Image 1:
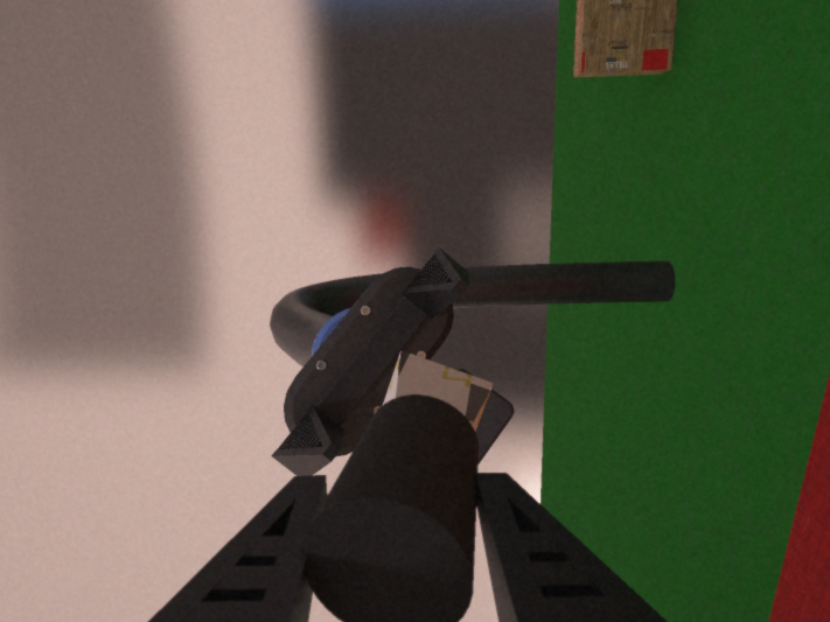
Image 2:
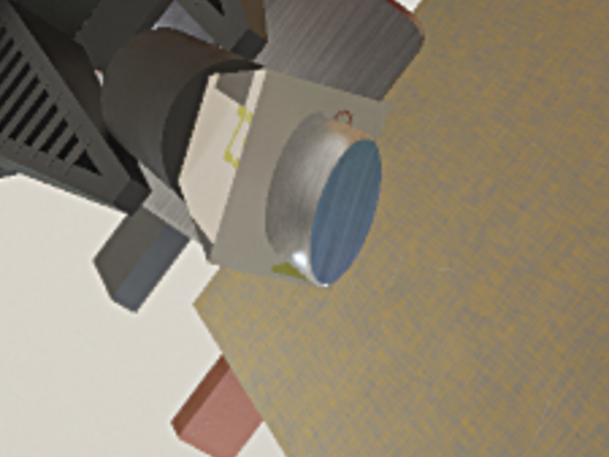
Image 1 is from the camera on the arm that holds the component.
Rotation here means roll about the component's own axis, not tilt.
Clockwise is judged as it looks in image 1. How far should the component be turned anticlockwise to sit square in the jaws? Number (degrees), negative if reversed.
19
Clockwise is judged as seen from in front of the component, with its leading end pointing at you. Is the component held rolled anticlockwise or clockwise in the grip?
Anticlockwise
